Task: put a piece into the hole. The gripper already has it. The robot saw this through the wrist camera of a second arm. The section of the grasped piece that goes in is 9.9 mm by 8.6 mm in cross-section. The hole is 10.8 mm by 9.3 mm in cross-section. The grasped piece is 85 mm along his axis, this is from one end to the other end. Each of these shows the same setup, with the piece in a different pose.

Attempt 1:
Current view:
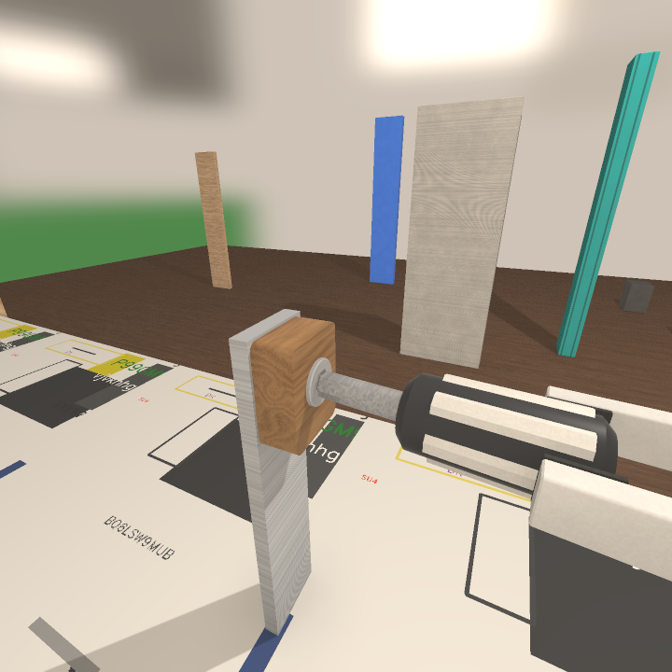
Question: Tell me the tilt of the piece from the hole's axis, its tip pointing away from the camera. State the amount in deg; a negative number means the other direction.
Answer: 5

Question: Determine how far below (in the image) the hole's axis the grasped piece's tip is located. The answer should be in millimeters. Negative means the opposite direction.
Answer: 0

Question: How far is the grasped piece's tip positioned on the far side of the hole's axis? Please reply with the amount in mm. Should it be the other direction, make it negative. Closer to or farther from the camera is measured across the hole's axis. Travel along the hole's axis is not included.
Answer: -1

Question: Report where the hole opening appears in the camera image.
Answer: (321, 382)

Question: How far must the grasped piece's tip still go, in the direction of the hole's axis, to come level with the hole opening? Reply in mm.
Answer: 1 mm

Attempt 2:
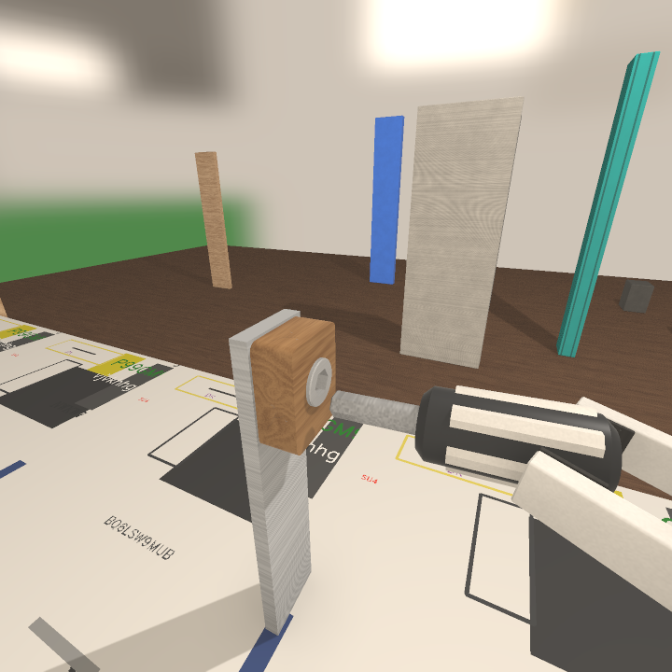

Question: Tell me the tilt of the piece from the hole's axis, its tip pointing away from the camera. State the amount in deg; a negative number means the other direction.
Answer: 0

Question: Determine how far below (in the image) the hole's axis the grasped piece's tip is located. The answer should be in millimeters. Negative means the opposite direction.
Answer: 6

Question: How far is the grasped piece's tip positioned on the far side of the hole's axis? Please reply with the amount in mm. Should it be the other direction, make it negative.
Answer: 4

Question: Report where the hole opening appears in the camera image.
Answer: (321, 382)

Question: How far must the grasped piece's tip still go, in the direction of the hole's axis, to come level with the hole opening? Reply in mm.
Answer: 5 mm

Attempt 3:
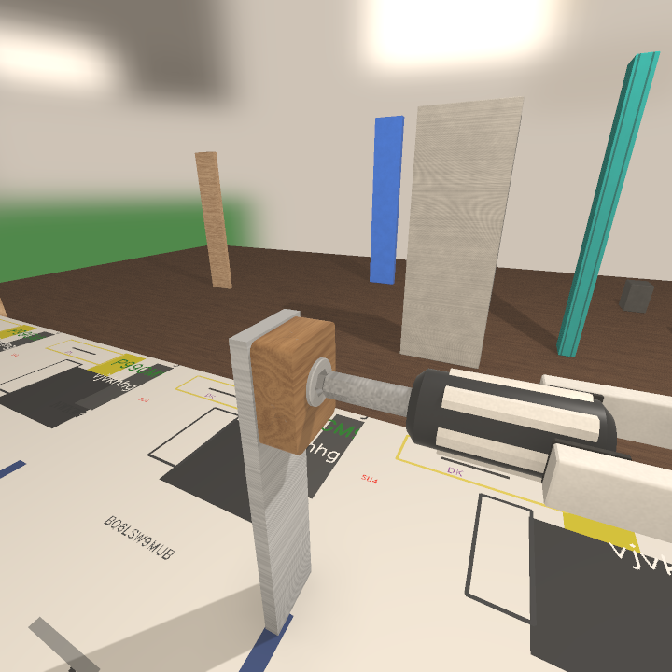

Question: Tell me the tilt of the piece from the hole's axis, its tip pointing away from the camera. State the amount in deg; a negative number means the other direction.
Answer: 0

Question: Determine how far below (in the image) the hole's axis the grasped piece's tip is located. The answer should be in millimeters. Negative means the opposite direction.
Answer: 0

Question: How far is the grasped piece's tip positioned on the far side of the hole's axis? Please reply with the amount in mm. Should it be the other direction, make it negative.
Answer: 0

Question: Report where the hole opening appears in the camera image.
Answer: (321, 382)

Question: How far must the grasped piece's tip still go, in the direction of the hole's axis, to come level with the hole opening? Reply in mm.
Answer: 2 mm

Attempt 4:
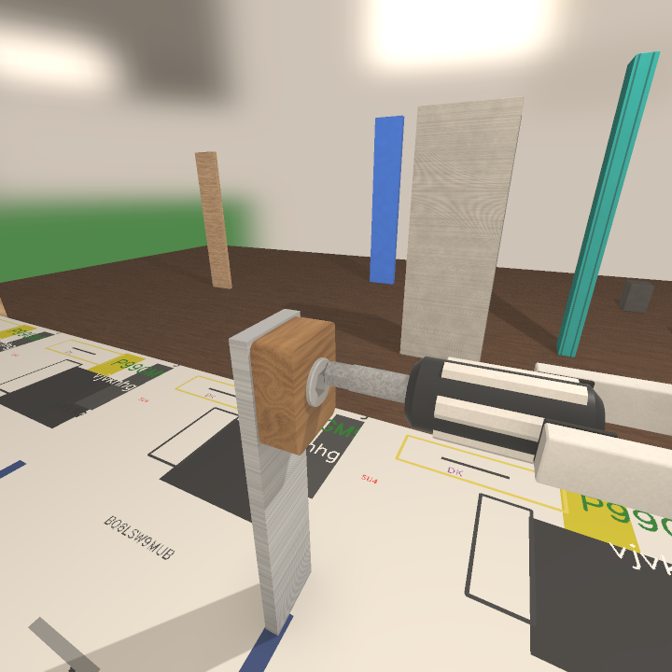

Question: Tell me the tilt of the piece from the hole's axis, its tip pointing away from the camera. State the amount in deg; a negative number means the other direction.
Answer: 0

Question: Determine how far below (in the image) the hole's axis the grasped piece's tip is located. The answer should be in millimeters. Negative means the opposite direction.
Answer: -4

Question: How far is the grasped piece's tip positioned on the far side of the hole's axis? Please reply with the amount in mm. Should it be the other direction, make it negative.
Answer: 3

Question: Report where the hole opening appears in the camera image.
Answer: (321, 382)

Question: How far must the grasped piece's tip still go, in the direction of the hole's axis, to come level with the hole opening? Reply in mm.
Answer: 0 mm
